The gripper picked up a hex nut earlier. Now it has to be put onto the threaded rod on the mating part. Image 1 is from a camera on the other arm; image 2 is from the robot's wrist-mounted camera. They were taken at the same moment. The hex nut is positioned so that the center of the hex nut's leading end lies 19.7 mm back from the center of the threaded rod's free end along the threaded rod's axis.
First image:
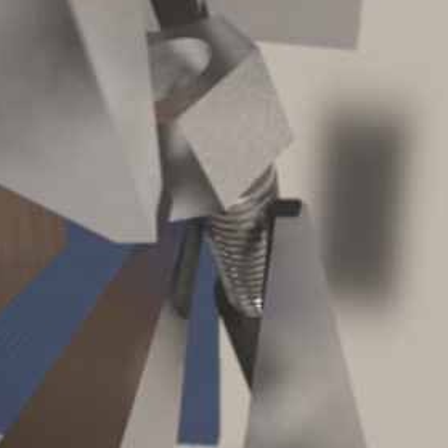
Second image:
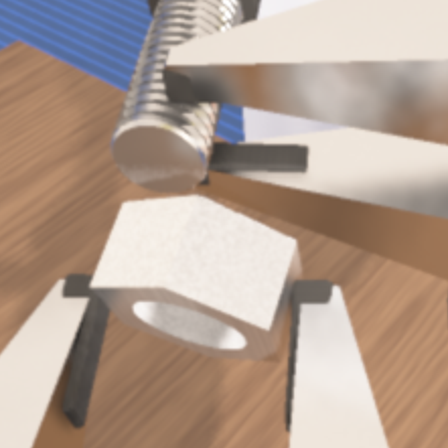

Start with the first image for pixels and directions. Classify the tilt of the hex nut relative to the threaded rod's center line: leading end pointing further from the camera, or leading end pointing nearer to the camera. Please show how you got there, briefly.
If it were straight, the hex nut would be seen about 44° from end-on
It's seen about 60° from end-on
Its back end leans 60 - 44 = 16° further from the camera, so its leading end points nearer to the camera
=> nearer
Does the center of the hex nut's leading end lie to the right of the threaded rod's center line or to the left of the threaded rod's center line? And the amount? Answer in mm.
left, 6.2 mm
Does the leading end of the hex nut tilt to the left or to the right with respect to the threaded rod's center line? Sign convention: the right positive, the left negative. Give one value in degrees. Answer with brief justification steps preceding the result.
Leading end at (194, 159)
10 mm back along its center line: (168, 111)
If it were straight, that would be at (181, 117)
The difference has a component of 11.5 px to the left
At about 6.35 px/mm, that's 11.5 / 6.35 = 1.8 mm
Its back end leans asin(1.8 / 10) = 10° that way, so its leading end points to the right
=> 10
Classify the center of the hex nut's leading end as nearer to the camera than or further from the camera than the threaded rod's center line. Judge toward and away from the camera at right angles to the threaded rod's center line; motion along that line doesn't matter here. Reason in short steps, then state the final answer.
The first image: leading end at (194, 159), threaded rod at (230, 167)
The second image: leading end at (219, 243), threaded rod at (157, 160)
Let g be the gap along the axis, d the offset away from the first image's camera, and s the offset to the right in the first image
s ≈ -6.2 mm
In the first image it looks 2.6 mm out along the axis: 0.67 g + 0.74 d + 0.03 s = 2.6
In the second image it looks 14.7 mm across the axis (right is positive): -0.75 d - 0.66 s = 14.7
Solving: g = 19.8 mm, d = -14.1 mm
=> nearer
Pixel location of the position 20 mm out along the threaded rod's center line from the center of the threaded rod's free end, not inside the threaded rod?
(213, 97)
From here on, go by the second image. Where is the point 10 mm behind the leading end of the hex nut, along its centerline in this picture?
(202, 291)
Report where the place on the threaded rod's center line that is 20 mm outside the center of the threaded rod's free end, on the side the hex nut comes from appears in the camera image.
(136, 235)
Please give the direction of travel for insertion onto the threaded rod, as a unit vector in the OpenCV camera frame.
[0.07, -0.83, 0.56]
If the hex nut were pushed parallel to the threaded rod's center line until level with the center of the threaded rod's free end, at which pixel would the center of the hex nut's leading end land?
(234, 169)
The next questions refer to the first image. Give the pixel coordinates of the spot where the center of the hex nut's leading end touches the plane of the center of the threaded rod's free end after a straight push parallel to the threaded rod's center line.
(215, 225)
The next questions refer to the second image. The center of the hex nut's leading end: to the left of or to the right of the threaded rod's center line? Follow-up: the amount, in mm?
right, 14.9 mm
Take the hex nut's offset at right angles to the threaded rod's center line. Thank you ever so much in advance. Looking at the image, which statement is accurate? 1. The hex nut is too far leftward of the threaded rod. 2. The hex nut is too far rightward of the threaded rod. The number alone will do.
2
